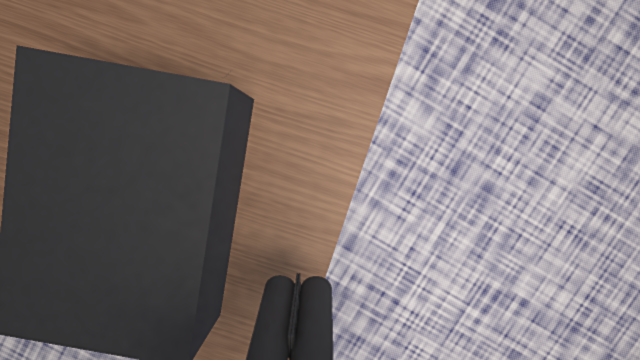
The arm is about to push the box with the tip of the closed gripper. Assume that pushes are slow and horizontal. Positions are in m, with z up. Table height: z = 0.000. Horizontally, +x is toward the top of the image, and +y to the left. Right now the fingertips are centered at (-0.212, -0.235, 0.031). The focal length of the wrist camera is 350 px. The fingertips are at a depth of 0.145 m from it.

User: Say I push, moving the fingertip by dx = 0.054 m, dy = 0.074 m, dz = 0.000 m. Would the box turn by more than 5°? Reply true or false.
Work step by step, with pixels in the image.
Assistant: The push goes from (298, 287) to (113, 158).
In the image, it goes mostly left.
The center of mass is at (136, 204). Projected to the push's height, it's at (124, 207).
The push's line passes above the center of mass.
Pushing left, above the center of mass, turns it counterclockwise.
Answer: true

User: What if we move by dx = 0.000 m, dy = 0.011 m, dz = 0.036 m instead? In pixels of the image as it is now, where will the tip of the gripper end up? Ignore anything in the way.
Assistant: (254, 334)

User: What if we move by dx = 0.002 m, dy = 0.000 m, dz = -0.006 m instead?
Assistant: (299, 277)

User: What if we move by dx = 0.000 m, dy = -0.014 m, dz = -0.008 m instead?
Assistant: (331, 280)
